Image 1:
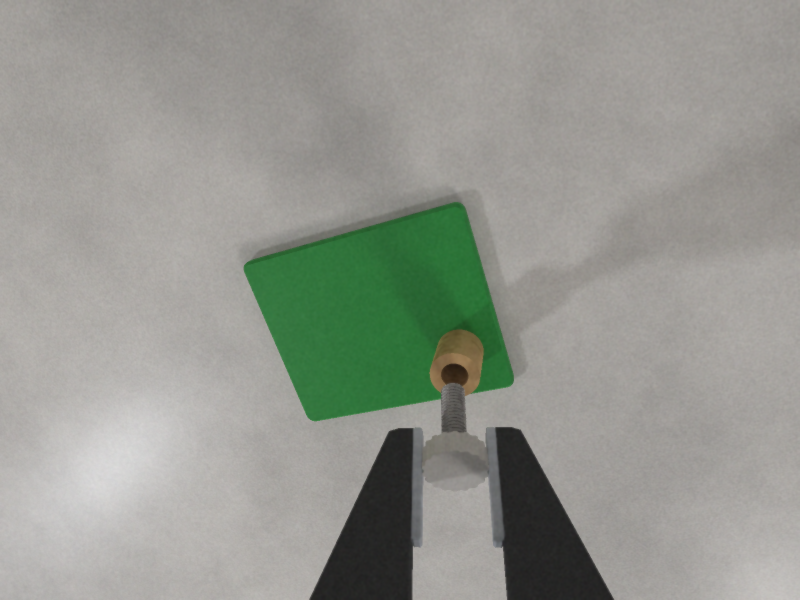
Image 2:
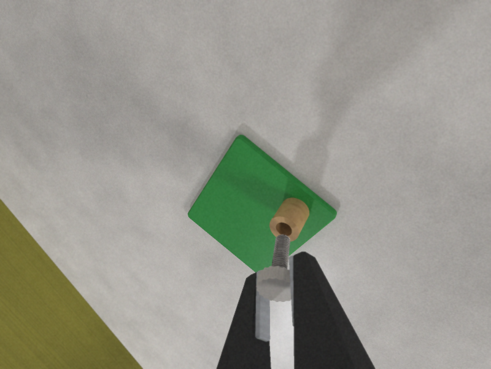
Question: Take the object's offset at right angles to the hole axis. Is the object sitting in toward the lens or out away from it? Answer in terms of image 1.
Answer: out

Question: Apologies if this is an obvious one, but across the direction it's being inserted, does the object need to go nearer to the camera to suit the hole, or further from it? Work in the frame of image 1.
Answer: nearer

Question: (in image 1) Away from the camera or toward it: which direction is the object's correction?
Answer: Toward the camera.

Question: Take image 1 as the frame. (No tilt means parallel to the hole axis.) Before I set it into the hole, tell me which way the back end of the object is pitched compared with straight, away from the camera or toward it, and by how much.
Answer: Away from the camera by 13°

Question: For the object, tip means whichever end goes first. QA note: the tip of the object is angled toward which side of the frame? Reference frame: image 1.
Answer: Left

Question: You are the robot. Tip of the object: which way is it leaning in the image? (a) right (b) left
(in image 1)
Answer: b

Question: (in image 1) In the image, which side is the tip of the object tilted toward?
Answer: Left
